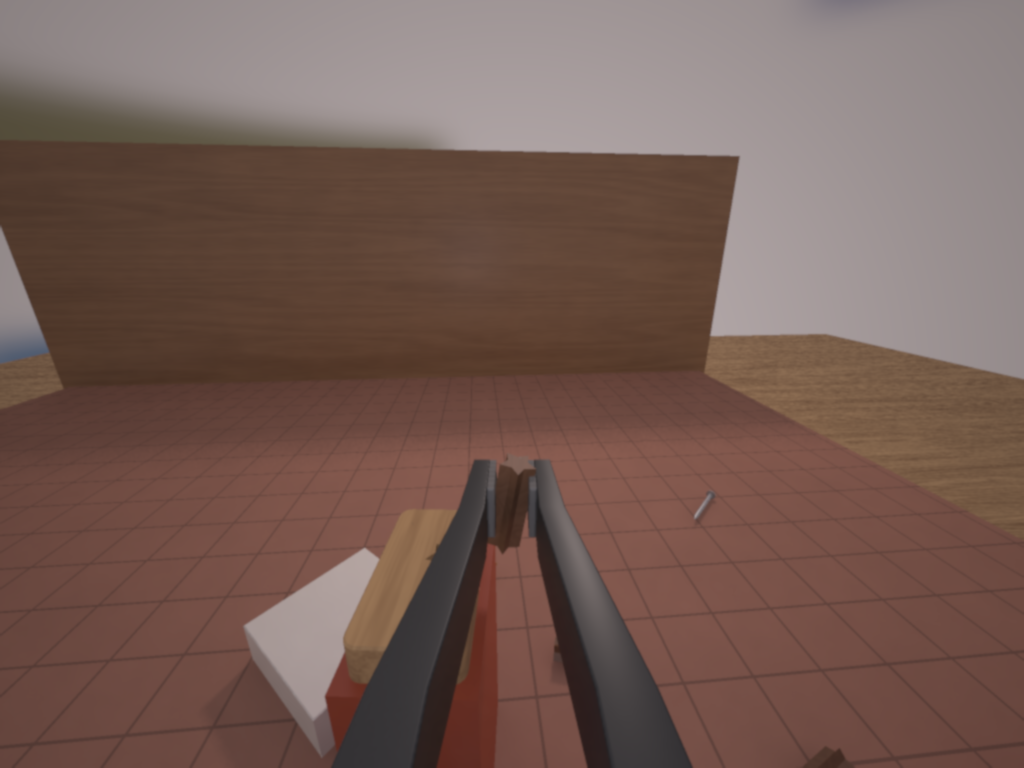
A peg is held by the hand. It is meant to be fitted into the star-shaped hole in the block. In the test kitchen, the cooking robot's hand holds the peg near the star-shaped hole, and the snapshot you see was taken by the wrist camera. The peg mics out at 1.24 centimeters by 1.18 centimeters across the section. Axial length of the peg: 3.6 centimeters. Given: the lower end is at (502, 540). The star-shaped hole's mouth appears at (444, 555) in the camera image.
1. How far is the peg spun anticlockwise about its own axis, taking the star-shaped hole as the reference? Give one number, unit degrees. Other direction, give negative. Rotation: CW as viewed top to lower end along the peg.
1

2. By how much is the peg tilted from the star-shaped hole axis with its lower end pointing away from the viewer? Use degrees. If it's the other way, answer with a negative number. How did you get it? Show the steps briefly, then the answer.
Lower end at (502, 540)
30 mm back along its center line: (515, 476)
If it were straight, that would be at (502, 470)
The difference has a component of 5.1 px toward the viewer
At about 1.56 px/mm, that's 5.1 / 1.56 = 3.3 mm
Its top leans asin(3.3 / 30) = 6° that way, so its lower end points away from the viewer
Answer: 6

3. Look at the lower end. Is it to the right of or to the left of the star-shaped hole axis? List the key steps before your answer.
Lower end at (502, 540), star-shaped hole at (444, 555)
Gap along the axis ≈ 2.8 mm
Pushed straight in, it lands at (503, 546)
Its miss has a component of 58.6 px to the right
Scale that way ≈ 2.7 px/mm
Offset = 58.6 / 2.7 = 21.7 mm
Answer: Right

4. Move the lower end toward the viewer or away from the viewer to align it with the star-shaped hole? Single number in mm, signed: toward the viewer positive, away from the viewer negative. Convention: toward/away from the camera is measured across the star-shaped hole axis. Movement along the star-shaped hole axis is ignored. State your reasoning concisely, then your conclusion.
Lower end at (502, 540), star-shaped hole at (444, 555)
Gap along the axis ≈ 2.8 mm
Pushed straight in, it lands at (503, 546)
Its miss has a component of 3.2 px away from the viewer
Scale that way ≈ 1.93 px/mm
Offset = 3.2 / 1.93 = 1.7 mm
Answer: 1.7

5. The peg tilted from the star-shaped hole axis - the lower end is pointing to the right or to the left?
Left

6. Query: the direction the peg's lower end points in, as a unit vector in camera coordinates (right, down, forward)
[-0.15, 0.90, 0.40]

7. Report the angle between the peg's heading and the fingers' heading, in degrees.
85°
